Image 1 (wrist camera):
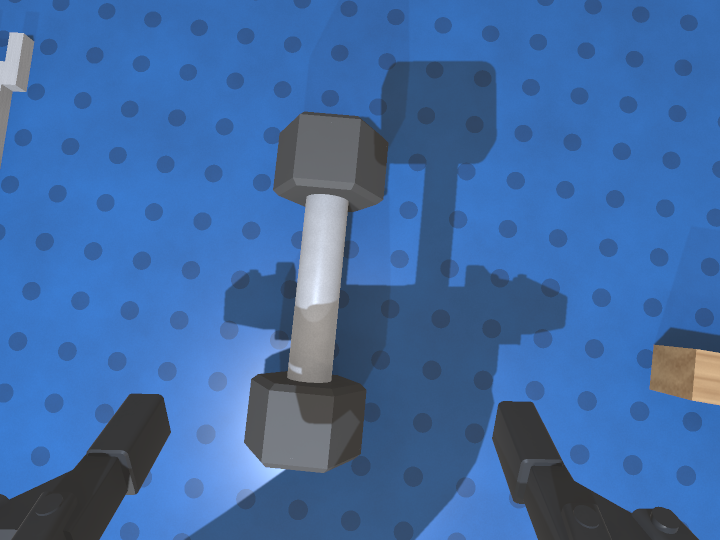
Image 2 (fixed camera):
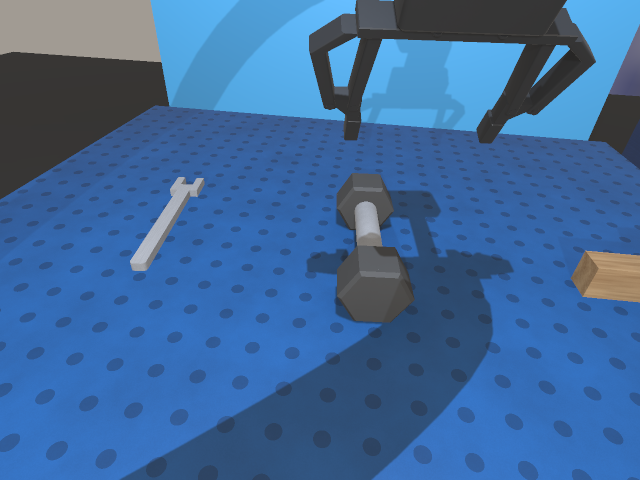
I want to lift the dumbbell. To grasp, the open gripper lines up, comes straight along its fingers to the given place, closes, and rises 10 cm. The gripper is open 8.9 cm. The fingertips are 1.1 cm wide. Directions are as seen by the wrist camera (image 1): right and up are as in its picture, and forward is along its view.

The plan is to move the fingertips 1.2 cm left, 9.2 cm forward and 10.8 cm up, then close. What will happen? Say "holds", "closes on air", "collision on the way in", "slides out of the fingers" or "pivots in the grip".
closes on air

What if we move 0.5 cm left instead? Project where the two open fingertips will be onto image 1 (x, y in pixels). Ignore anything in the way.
(151, 414) and (477, 420)

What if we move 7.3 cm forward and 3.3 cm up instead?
(241, 285) and (443, 288)

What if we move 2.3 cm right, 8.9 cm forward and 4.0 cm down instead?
(297, 436) and (484, 440)

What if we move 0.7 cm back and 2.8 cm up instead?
(155, 313) and (503, 319)

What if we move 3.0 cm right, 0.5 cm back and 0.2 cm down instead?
(274, 428) and (615, 435)

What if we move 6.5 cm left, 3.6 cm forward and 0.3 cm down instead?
(32, 388) and (281, 393)

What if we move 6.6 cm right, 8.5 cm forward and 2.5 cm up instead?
(388, 300) and (579, 304)
